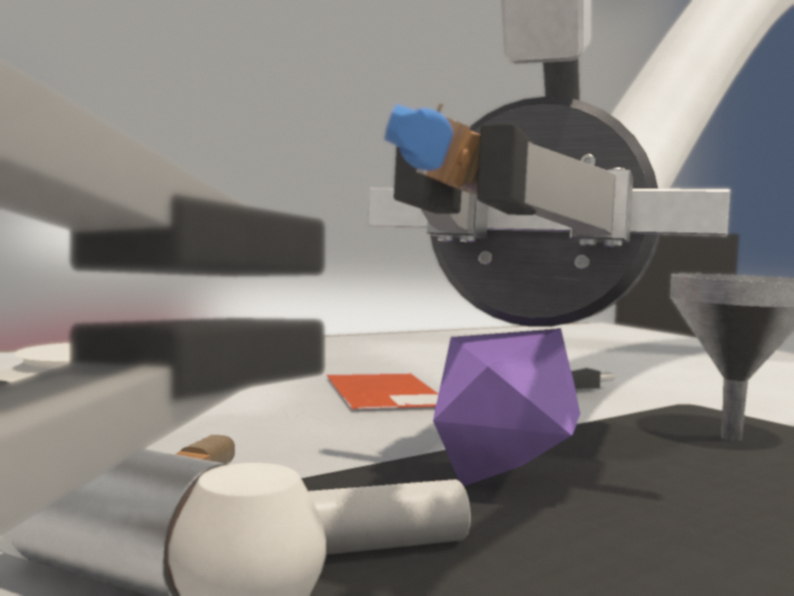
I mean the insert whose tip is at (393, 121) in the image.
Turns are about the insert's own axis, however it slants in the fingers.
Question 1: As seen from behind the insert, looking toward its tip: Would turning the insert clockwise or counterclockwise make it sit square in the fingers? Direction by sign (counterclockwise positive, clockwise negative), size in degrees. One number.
-19.1
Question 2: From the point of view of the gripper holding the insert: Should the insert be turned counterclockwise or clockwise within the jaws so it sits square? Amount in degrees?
19.1° clockwise
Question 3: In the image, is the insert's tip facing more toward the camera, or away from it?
toward
